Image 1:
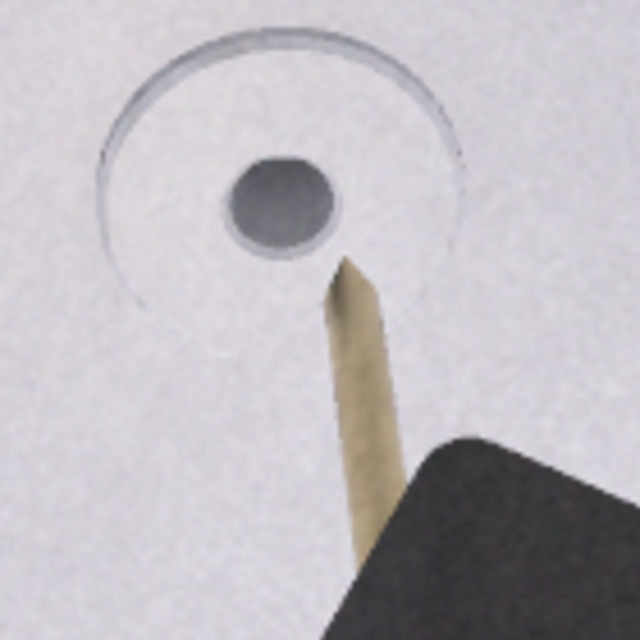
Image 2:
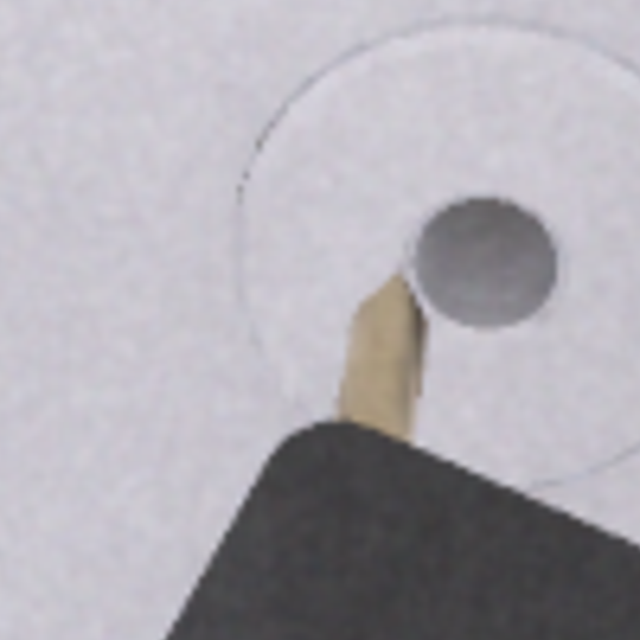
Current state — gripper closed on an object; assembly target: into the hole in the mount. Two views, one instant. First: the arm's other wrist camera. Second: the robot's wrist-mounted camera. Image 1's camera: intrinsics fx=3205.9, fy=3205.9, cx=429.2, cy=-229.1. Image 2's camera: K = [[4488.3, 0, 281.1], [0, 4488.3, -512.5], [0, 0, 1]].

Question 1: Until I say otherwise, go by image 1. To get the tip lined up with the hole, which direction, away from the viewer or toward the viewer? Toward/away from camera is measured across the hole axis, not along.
Toward
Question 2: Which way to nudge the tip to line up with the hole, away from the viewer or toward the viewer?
Toward
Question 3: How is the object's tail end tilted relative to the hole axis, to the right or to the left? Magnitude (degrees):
0°
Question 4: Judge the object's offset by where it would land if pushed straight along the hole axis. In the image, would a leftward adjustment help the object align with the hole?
Yes
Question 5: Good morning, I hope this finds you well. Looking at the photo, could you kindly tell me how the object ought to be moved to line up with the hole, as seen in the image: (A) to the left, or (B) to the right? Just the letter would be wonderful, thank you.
A
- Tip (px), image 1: (345, 259)
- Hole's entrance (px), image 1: (282, 207)
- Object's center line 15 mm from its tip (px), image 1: (375, 477)
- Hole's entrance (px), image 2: (485, 269)
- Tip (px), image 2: (398, 276)
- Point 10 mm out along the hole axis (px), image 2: (466, 435)
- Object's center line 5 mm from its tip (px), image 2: (385, 358)
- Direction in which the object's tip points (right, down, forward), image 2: [0.09, -0.28, 0.96]
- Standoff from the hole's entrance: 2.7 mm
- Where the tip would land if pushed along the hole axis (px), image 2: (404, 235)
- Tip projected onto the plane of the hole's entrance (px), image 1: (341, 226)
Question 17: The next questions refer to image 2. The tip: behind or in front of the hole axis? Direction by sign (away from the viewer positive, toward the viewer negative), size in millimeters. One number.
-0.7
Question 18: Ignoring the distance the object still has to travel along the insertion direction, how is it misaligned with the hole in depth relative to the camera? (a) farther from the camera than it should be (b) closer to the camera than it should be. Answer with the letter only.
b
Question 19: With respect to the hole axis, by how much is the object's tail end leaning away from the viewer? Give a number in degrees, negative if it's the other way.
0
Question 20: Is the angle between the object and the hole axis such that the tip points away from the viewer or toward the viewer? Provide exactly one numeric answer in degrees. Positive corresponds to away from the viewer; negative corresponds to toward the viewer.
0
